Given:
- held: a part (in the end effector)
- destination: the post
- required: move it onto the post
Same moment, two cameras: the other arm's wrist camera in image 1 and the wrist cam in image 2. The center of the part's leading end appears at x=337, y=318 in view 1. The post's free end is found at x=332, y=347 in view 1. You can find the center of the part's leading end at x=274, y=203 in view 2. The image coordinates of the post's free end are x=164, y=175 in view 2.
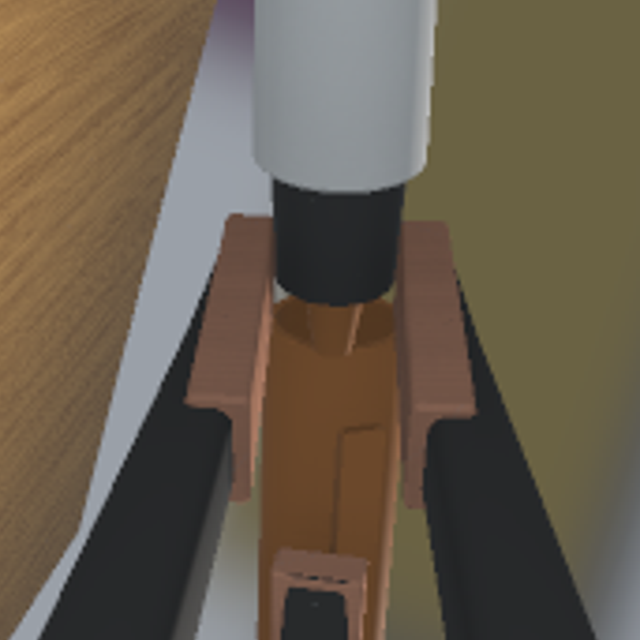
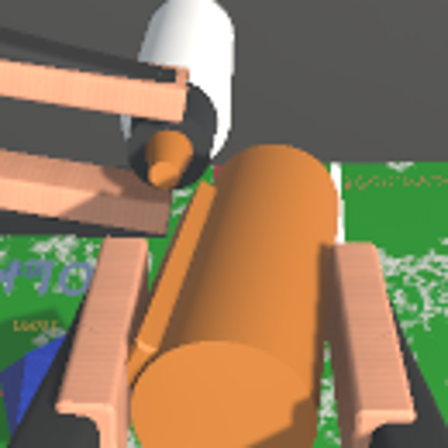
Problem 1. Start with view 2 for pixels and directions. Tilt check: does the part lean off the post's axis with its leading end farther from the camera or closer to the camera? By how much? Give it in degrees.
0 degrees
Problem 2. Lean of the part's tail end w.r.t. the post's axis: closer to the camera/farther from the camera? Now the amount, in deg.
0 degrees
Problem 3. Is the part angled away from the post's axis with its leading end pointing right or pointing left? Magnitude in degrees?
7 degrees right
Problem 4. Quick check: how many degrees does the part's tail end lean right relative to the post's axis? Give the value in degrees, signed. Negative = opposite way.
-7
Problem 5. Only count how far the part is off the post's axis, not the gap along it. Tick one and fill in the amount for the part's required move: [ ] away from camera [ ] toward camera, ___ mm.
Toward camera, 0.8 mm
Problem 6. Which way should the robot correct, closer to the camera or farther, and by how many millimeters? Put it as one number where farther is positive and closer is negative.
-0.8 mm
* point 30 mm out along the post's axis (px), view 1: x=324, y=530
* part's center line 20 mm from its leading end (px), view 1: x=331, y=442
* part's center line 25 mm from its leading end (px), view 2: x=256, y=280
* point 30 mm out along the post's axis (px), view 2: x=148, y=263
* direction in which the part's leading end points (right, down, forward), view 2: [0.14, -0.23, 0.96]
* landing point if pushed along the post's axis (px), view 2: x=273, y=187
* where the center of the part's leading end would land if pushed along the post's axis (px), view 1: x=339, y=278
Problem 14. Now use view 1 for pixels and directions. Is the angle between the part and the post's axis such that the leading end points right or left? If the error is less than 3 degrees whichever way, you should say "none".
none
